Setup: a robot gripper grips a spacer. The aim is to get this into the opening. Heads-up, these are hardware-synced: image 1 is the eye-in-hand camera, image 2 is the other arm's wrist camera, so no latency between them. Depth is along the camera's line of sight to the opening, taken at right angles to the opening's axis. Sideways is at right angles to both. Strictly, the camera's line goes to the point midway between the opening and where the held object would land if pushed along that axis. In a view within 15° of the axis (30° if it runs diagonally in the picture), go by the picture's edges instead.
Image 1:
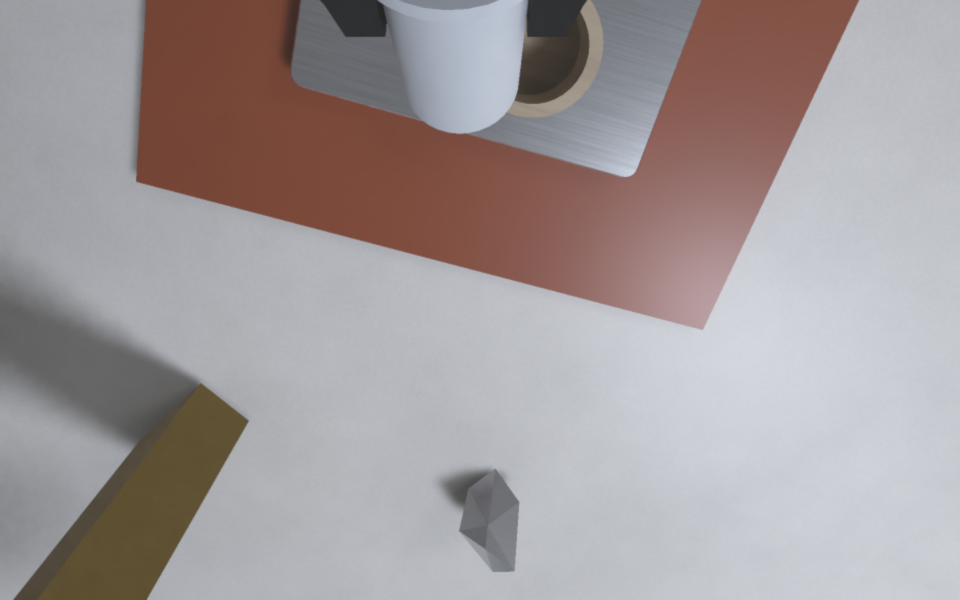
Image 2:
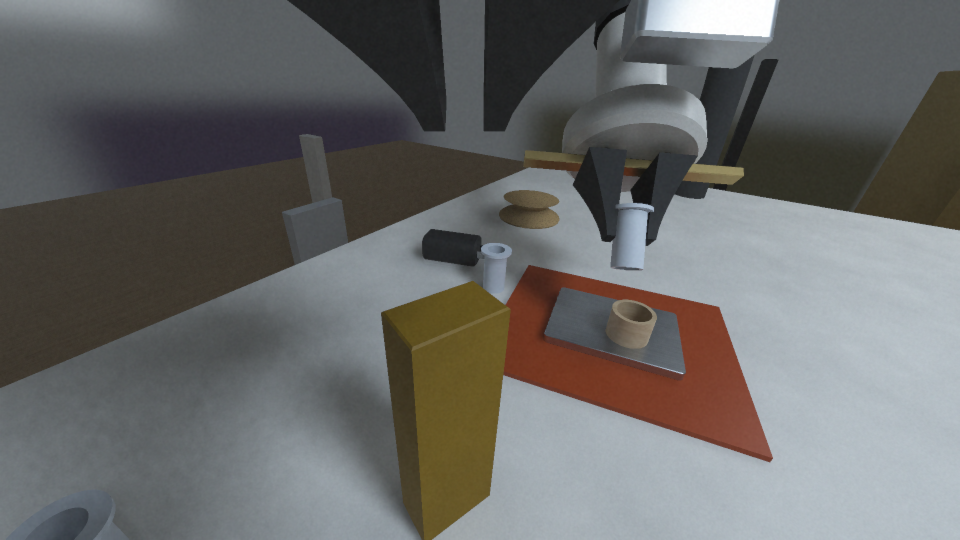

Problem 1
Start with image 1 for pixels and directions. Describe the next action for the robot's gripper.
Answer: Swing the spacer's tail end 34.1° down in the image, pivoting on its leading end. Move the spacer 12.6 mm right and 2.3 mm up in the image. Then push it straight in.
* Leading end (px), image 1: (460, 78)
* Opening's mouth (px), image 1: (534, 47)
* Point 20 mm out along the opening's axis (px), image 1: (542, 56)
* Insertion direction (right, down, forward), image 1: [0.01, -0.42, 0.91]
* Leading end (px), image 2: (626, 268)
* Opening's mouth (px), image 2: (634, 311)
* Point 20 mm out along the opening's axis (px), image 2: (643, 283)
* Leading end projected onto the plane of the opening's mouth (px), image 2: (613, 311)
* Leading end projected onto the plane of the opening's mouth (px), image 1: (467, 61)
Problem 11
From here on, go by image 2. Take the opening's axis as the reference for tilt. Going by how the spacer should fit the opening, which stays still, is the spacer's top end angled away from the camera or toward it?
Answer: The top end is angled 32.2 degrees away from the camera.
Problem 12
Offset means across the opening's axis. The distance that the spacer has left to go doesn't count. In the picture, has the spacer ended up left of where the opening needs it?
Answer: Yes
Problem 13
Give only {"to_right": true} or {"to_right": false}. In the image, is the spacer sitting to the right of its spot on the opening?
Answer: {"to_right": false}
